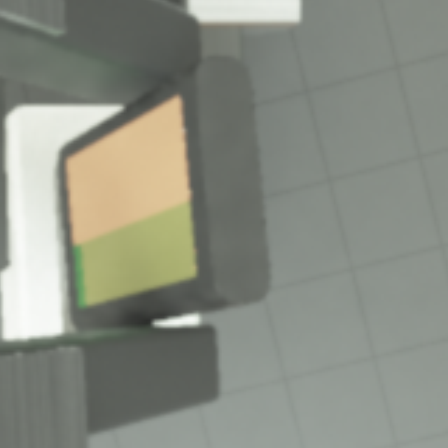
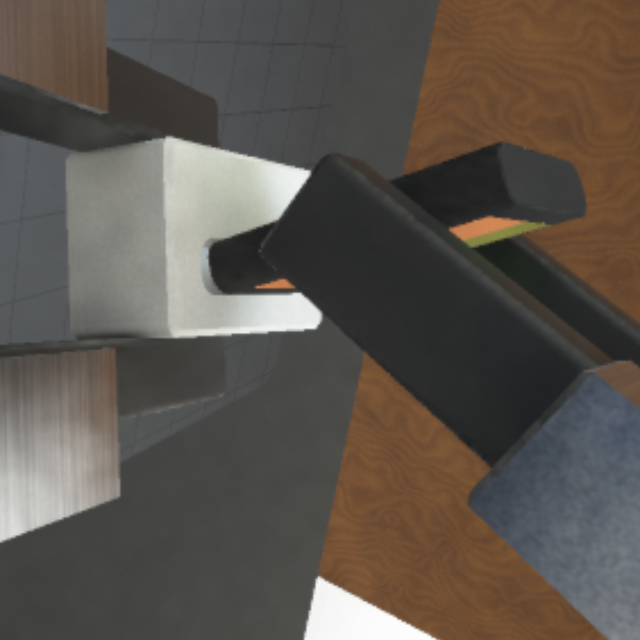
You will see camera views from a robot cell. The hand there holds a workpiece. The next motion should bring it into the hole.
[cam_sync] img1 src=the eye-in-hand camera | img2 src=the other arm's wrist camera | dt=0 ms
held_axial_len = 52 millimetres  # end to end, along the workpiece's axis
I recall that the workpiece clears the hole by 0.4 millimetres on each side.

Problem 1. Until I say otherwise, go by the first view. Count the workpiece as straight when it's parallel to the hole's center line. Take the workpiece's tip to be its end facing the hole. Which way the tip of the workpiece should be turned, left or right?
It should be turned to the right.

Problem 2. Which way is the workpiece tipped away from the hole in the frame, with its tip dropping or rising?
dropping

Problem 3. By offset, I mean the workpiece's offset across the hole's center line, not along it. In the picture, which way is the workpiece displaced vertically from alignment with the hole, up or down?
Up
